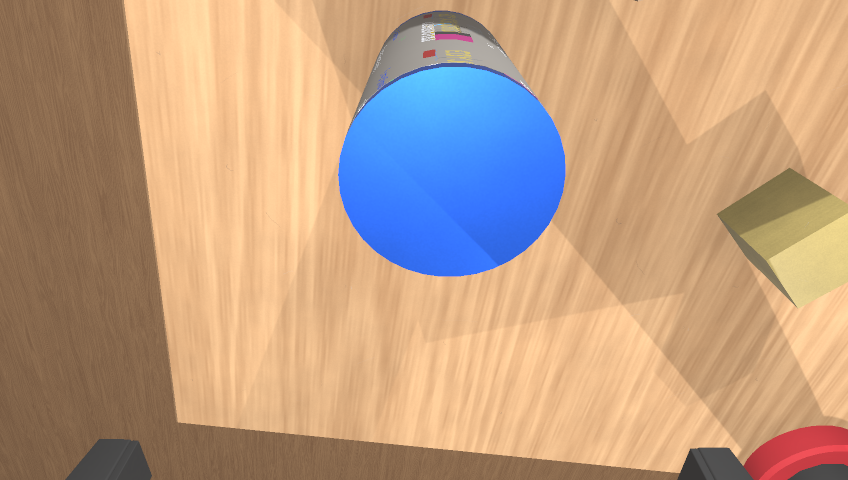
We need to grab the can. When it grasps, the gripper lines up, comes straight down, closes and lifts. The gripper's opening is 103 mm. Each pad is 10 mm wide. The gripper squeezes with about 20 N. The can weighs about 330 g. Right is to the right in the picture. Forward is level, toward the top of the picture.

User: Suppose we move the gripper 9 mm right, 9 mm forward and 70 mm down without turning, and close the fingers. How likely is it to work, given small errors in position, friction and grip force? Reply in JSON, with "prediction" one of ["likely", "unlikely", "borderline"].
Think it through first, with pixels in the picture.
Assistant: Open fingertips: [278, 234] and [620, 240]
Their height above the table: 126 mm
Way in: clear.
Between the pads: nothing. They close 4 mm short of it.
Answer: {"prediction": "unlikely"}
